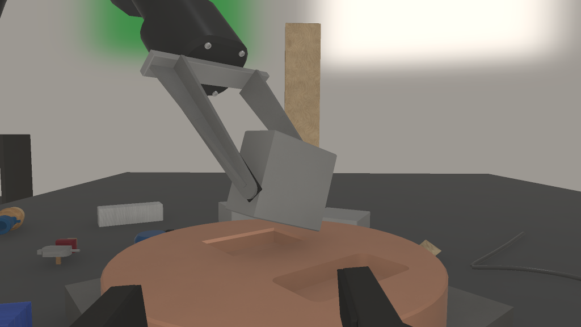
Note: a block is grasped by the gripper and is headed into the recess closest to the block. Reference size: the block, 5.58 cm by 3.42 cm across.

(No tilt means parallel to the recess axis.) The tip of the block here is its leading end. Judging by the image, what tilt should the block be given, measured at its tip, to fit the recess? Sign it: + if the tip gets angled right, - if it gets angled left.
14°
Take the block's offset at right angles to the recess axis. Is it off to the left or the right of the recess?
right
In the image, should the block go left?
Yes
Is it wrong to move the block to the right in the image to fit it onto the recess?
Yes
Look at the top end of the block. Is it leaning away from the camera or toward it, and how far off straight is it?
Away from the camera, 10 degrees
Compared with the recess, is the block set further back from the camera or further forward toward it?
Further forward
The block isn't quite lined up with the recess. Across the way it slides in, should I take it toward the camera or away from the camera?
away
